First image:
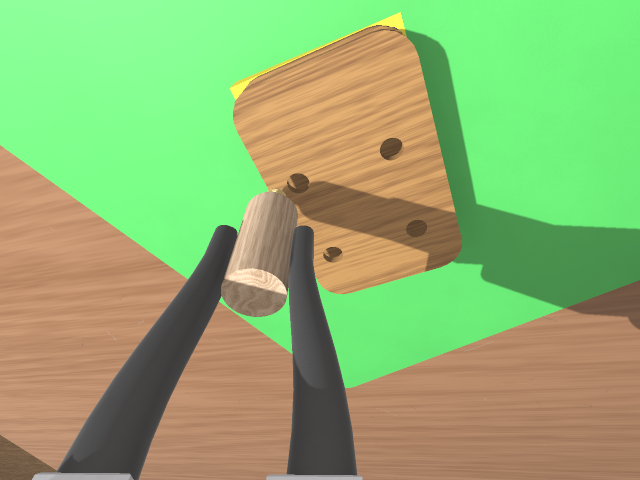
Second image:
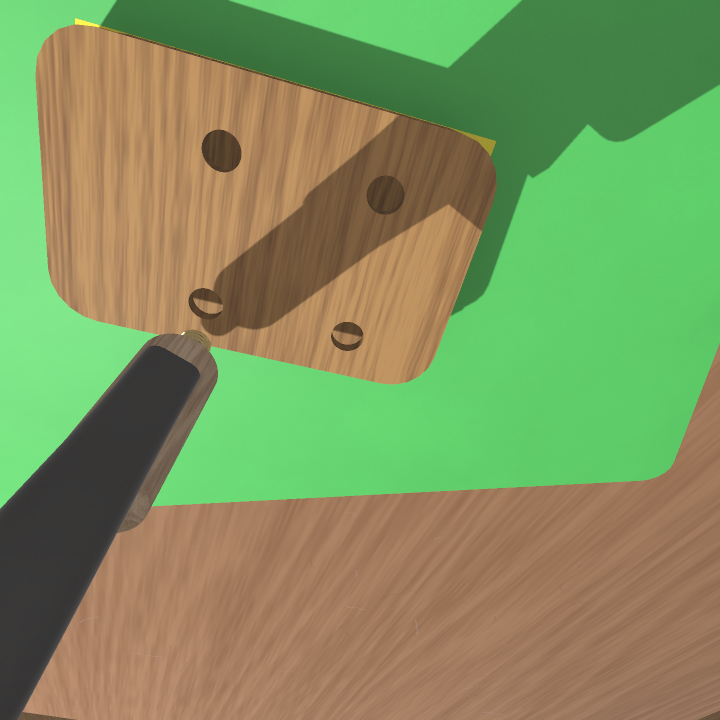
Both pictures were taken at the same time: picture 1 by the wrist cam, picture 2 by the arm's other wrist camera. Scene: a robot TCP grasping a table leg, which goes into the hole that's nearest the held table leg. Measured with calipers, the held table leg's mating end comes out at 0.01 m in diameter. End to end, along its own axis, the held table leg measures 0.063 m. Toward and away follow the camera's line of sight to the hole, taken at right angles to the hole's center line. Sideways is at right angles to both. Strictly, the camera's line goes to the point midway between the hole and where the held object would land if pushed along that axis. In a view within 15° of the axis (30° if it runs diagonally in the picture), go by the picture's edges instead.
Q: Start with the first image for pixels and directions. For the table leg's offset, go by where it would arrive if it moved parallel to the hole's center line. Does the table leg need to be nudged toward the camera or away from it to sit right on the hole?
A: Toward it

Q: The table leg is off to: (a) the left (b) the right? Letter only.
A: a

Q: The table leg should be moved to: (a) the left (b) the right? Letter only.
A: b
